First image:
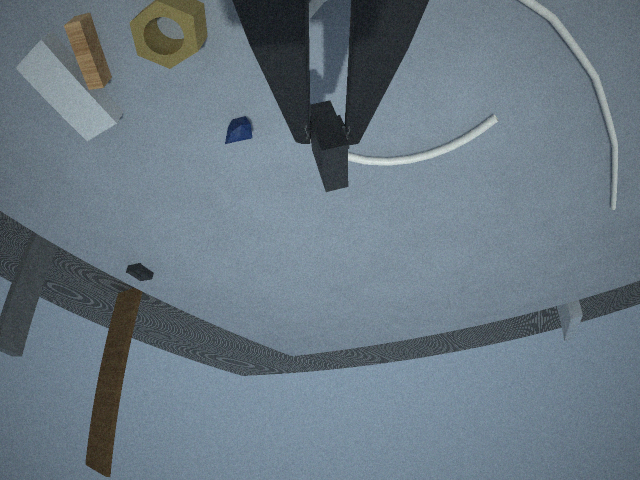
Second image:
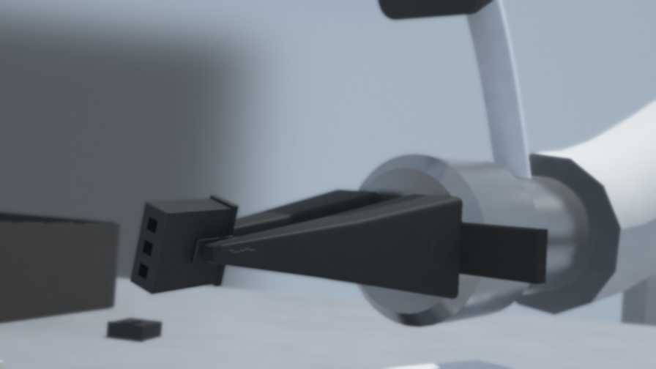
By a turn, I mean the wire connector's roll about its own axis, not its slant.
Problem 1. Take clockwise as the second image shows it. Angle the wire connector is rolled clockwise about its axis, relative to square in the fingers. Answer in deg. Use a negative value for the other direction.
16
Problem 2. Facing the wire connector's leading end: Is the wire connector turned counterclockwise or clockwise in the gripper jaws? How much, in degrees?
16 degrees clockwise
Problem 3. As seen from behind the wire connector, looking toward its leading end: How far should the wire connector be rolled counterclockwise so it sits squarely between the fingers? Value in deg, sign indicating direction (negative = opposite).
-16
